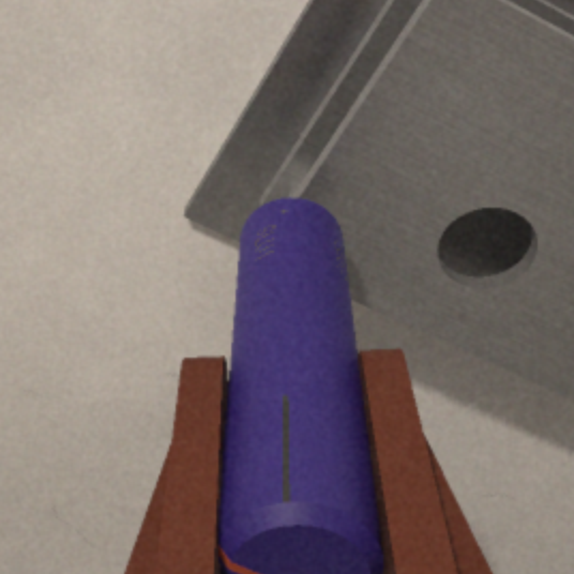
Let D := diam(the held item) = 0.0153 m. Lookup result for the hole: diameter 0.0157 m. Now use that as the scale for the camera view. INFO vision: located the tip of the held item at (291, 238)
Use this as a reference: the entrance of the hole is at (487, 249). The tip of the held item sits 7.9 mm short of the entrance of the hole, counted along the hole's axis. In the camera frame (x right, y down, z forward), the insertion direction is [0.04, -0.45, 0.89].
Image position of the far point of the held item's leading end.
(300, 273)
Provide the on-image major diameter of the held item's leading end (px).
85 px
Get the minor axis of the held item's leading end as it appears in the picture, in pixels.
73 px
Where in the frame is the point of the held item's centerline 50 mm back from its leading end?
(297, 507)
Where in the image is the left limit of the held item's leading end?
(250, 246)
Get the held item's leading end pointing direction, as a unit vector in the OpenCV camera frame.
[0.05, -0.39, 0.92]
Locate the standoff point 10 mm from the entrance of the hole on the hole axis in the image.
(501, 288)
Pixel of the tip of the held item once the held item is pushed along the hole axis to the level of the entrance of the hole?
(290, 209)
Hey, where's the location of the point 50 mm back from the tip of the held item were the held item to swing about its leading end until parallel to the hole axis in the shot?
(299, 531)
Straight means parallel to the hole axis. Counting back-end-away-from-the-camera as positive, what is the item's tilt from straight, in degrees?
-4 degrees
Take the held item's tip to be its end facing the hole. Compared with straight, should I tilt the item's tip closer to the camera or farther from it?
Closer to the camera.
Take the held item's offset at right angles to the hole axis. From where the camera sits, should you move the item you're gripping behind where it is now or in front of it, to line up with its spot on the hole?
Behind
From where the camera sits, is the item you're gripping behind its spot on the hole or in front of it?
In front
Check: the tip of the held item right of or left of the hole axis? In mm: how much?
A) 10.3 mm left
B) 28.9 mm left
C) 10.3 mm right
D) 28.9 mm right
B
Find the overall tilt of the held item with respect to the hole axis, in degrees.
4°
